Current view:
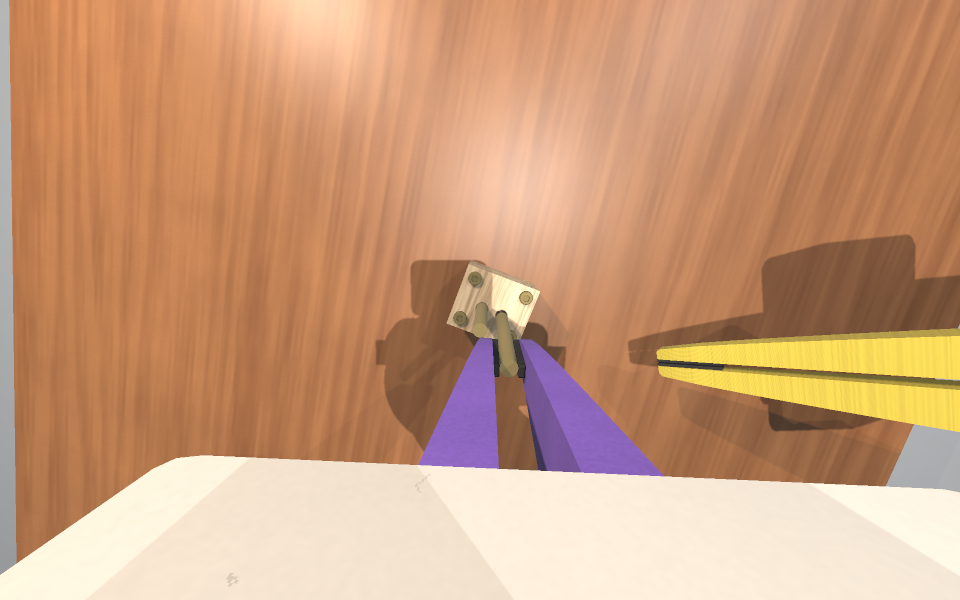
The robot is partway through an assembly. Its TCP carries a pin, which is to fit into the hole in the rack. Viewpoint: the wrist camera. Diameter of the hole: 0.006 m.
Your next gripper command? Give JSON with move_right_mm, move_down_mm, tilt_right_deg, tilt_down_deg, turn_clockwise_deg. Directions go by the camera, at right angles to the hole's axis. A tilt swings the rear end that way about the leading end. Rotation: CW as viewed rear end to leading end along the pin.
{"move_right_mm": 0.0, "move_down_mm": 0.0, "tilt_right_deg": 0, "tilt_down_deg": 0, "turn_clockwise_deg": 0}
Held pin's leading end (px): (501, 318)
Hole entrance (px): (501, 316)
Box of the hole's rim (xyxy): [495, 310, 507, 321]
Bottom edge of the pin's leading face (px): (501, 323)
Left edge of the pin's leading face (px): (495, 318)
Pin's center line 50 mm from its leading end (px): (506, 350)
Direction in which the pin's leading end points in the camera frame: [0.03, -0.17, 0.99]
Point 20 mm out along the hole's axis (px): (503, 326)
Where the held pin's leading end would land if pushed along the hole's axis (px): (501, 316)
